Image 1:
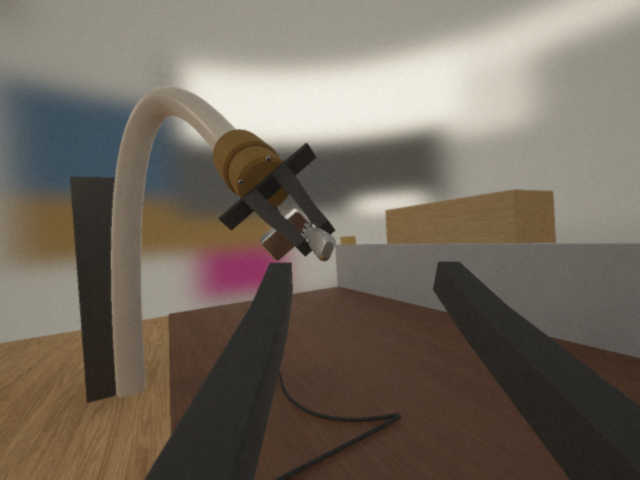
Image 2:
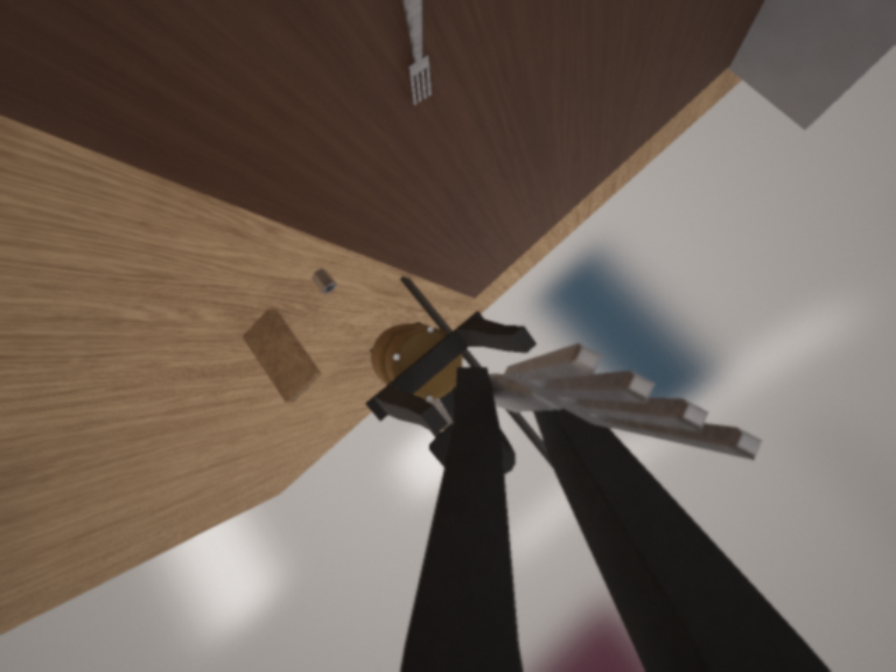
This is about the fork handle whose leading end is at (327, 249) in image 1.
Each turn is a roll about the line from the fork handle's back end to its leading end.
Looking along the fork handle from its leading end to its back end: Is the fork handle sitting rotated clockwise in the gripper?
No
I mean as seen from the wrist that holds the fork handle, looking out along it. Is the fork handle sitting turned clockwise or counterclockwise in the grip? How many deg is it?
Clockwise, 29°
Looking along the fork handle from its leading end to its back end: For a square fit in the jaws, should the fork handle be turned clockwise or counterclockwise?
Clockwise
